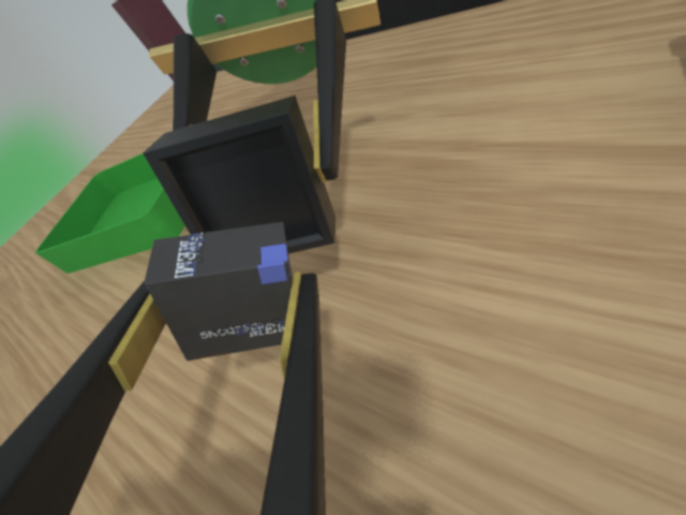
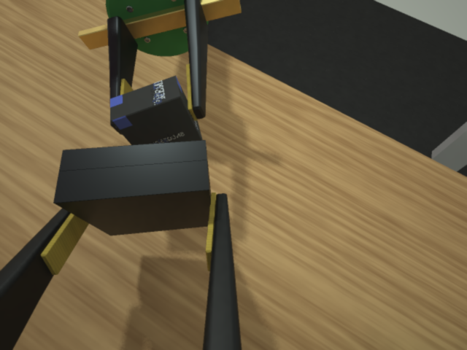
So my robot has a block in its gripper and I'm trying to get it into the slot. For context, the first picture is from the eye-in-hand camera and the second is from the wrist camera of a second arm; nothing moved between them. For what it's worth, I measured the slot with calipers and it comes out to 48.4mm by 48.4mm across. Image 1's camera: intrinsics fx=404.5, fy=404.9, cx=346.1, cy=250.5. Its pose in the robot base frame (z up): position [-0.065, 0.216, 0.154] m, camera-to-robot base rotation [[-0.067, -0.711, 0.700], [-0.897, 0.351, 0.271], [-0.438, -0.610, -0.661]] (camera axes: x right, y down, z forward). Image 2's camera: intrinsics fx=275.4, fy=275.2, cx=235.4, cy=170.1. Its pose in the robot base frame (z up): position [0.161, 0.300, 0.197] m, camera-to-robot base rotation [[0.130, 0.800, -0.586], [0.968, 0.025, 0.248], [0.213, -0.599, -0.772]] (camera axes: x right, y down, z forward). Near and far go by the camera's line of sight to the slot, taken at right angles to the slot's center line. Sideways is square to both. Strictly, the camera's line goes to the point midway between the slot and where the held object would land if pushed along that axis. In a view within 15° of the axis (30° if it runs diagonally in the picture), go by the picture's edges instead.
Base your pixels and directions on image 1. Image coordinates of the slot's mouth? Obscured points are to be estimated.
(245, 201)
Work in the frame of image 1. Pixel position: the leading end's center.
(233, 273)
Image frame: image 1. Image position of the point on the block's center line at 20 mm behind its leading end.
(232, 315)
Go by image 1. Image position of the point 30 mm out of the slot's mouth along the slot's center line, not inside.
(228, 241)
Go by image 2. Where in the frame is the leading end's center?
(161, 132)
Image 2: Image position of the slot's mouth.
(151, 173)
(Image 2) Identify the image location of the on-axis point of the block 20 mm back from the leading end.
(158, 111)
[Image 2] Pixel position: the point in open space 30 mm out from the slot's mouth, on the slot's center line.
(152, 126)
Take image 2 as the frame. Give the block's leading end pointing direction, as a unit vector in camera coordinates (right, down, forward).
[0.26, 0.79, -0.56]
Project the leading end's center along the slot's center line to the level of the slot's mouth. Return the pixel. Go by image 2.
(161, 181)
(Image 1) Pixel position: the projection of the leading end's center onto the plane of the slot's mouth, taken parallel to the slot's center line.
(250, 226)
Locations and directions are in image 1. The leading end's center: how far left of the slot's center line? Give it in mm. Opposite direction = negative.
-6
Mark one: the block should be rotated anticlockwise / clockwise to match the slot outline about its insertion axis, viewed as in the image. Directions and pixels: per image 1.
anticlockwise
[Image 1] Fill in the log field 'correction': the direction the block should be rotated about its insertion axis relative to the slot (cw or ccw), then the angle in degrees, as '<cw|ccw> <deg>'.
ccw 13
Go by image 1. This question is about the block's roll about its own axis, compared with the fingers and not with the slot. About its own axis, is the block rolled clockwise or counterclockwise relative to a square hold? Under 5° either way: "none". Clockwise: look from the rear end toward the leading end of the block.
none
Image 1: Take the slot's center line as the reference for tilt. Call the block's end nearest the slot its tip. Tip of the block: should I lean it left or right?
Right.
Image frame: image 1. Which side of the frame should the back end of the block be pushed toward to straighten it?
Left
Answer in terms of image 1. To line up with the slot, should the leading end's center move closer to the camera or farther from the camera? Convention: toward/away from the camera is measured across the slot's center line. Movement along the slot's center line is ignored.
Closer
